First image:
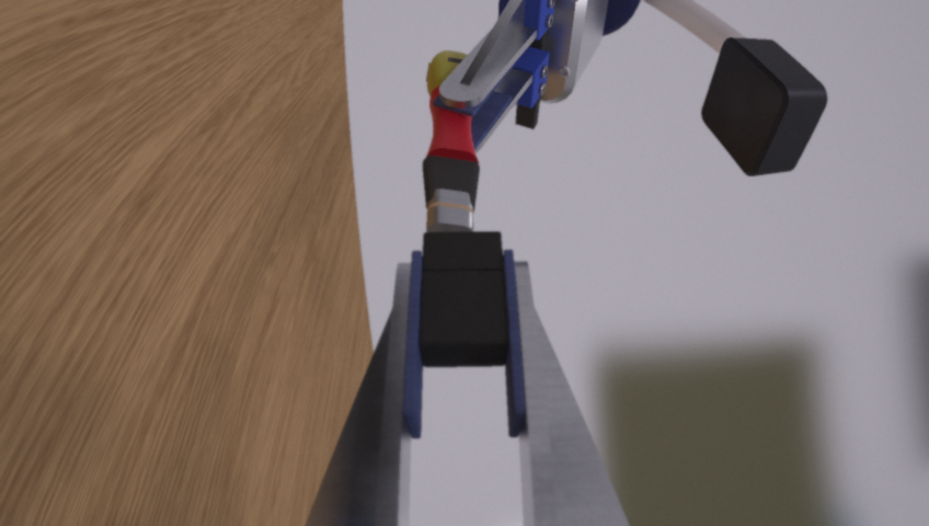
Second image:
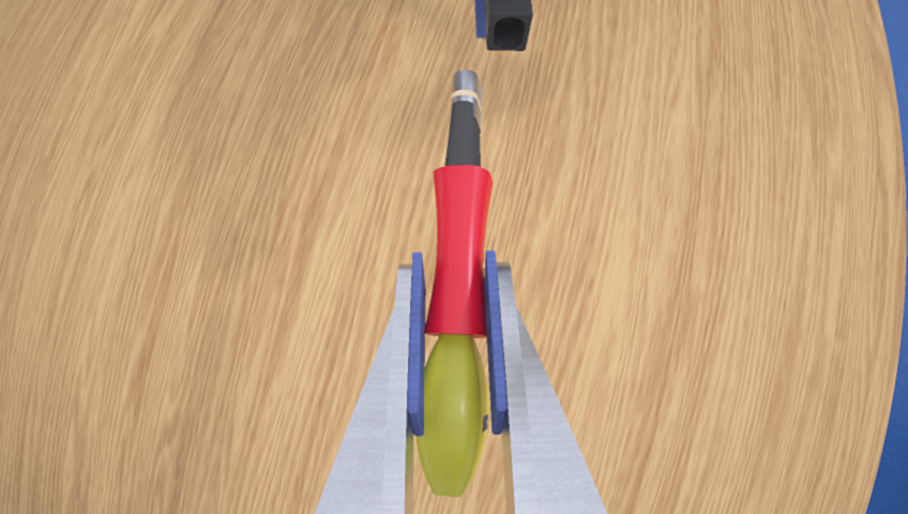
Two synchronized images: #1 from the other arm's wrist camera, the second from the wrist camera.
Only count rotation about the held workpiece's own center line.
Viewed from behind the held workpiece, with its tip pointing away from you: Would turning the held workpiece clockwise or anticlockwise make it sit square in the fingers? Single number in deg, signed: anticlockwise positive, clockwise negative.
-11
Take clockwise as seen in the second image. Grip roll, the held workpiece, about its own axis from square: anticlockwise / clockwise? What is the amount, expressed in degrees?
anticlockwise, 11°
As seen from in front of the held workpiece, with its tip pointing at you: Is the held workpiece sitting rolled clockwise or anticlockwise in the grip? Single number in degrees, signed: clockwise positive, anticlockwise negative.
11
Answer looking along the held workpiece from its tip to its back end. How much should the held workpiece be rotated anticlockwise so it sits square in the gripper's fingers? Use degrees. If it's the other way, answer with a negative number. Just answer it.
11
